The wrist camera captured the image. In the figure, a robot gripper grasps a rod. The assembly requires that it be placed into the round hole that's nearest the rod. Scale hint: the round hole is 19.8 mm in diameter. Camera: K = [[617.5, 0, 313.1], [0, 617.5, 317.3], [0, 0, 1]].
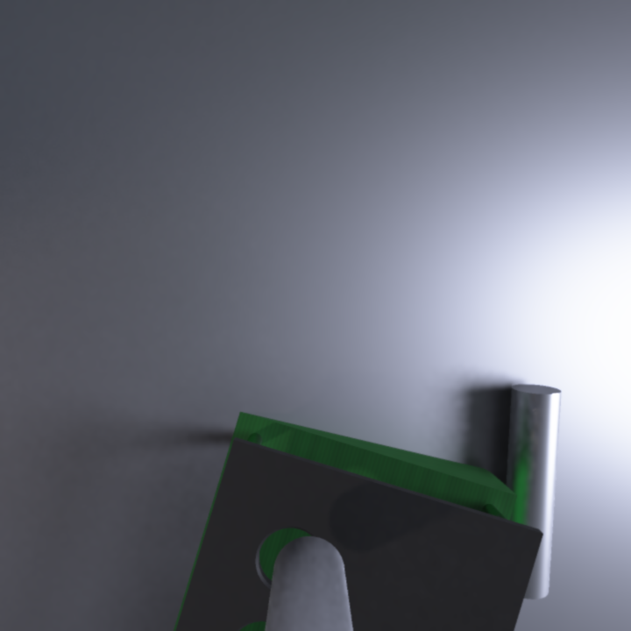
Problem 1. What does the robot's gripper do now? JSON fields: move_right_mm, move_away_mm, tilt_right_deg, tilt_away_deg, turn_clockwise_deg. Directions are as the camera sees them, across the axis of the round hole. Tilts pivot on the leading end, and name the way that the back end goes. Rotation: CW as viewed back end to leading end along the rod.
{"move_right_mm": -5.6, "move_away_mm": 5.5, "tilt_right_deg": 0, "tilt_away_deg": 0, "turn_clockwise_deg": 0}
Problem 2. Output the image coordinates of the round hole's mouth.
[290, 560]
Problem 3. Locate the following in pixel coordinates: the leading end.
[309, 571]
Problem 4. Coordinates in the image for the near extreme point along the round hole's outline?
[291, 528]
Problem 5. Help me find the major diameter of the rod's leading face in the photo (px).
71 px
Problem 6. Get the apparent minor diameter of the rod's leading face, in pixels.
70 px
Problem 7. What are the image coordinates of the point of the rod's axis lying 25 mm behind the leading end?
[309, 615]
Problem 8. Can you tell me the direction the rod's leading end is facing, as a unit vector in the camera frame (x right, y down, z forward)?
[-0.01, 0.00, 1.00]
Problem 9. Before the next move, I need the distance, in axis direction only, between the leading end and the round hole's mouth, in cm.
2.1 cm
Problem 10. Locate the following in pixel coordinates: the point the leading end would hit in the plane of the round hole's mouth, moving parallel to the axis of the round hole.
[309, 543]
